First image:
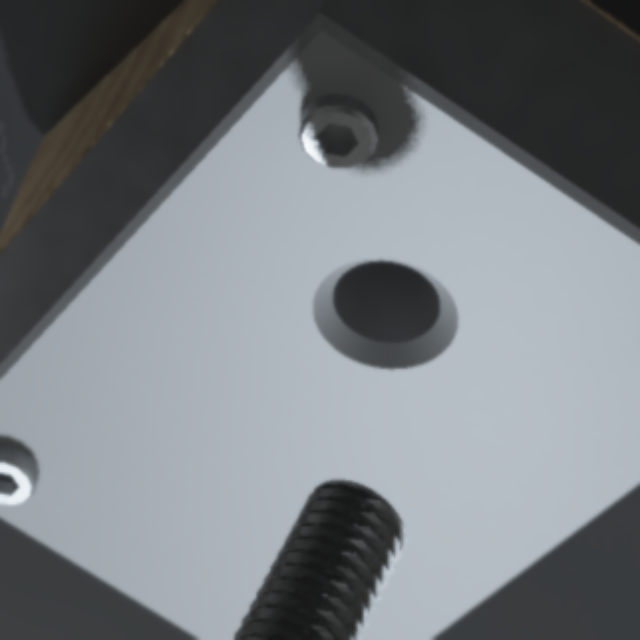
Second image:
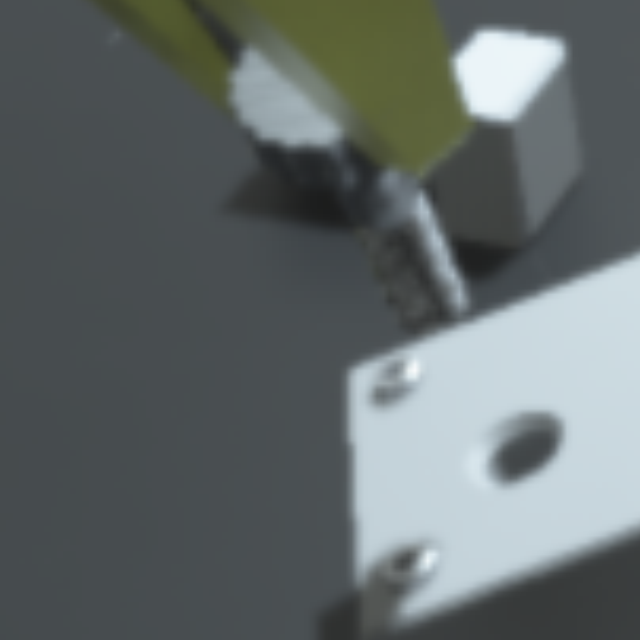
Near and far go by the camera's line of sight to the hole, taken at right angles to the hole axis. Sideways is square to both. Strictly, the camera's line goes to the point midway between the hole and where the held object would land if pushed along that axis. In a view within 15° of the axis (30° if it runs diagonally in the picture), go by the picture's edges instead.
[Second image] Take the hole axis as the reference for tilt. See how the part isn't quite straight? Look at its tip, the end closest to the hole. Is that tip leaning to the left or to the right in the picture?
Left
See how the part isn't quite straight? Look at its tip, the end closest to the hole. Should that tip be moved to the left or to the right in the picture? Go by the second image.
Right
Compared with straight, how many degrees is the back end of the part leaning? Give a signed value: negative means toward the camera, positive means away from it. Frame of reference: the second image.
-15°
